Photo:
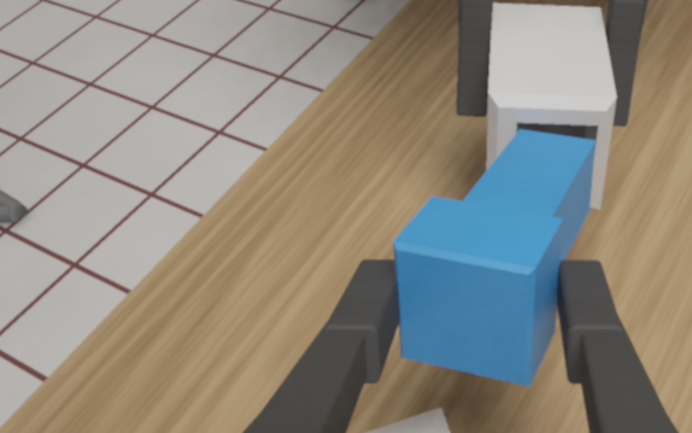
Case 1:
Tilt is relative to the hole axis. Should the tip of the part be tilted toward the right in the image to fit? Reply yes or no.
no
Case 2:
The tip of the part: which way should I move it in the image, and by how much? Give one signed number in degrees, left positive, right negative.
16°
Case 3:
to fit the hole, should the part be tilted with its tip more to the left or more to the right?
left
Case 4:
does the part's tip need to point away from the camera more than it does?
no
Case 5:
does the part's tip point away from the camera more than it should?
yes
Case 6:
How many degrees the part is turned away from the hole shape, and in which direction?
2° counterclockwise
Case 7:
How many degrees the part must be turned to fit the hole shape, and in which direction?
2° clockwise
